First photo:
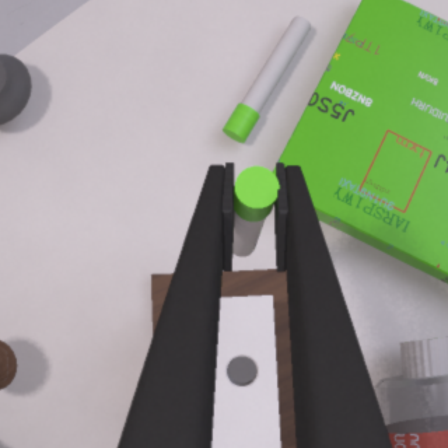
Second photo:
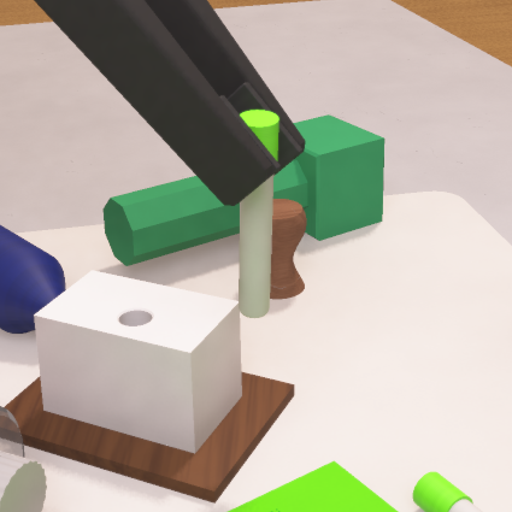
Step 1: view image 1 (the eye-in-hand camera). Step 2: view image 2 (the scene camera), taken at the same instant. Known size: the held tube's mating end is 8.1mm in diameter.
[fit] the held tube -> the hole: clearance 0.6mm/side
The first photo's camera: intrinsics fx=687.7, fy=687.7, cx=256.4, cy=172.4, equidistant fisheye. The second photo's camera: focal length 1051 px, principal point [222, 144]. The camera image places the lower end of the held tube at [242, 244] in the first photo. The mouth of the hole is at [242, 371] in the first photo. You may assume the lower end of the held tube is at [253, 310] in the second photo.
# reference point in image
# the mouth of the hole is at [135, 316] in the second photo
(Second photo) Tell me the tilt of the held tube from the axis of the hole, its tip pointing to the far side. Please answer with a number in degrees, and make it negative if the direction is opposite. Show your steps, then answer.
If it were straight, the held tube would be seen about 61° from end-on
It's seen about 55° from end-on
Its back end leans 61 - 55 = 6° to the near side, so its tip points to the far side
Answer: +6

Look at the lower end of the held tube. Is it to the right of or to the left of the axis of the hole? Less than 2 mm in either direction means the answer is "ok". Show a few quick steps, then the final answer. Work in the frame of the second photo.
Tip at [253, 310], hole at [135, 316]
Gap along the axis ≈ 11.5 mm
Pushed straight in, it lands at [254, 348]
Its miss has a component of 117.8 px right
Scale that way ≈ 3.68 px/mm
Offset = 117.8 / 3.68 = 32.0 mm
Answer: right

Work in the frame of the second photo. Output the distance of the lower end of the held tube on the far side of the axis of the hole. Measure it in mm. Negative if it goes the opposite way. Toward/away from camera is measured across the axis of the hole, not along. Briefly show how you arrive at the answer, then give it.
Tip at [253, 310], hole at [135, 316]
Gap along the axis ≈ 11.5 mm
Pushed straight in, it lands at [254, 348]
Its miss has a component of 37.6 px to the near side
Scale that way ≈ 1.88 px/mm
Offset = 37.6 / 1.88 = 20.0 mm
Answer: -20.0

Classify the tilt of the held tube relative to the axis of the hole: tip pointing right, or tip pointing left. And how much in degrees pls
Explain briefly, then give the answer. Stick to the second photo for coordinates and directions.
Tip at [253, 310]
50 mm back along its center line: [258, 136]
If it were straight, that would be at [250, 128]
The difference has a component of 6.3 px right
At about 4.14 px/mm, that's 6.3 / 4.14 = 1.5 mm
Its back end leans asin(1.5 / 50) = 2° that way, so its tip points left
Answer: left, 2 deg
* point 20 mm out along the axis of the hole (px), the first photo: [241, 373]
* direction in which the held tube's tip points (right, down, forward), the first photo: [-0.08, 0.33, 0.94]
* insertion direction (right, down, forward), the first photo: [-0.01, 0.25, 0.97]
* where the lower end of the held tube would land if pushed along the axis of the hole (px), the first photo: [242, 250]
